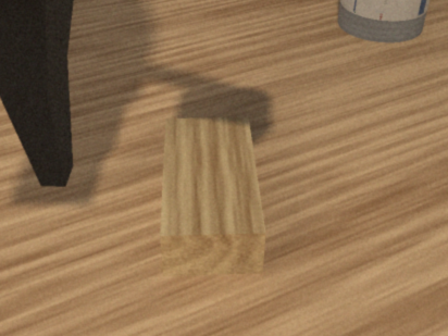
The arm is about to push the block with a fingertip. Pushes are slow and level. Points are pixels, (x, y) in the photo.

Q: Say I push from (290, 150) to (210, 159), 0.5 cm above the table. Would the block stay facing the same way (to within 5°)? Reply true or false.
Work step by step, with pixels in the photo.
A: In the photo, it goes mostly left.
The center of mass is at (209, 189). Projected to the push's height, it's at (210, 198).
The push's line passes above the center of mass.
Pushing left, above the center of mass, turns it counterclockwise.
Answer: false
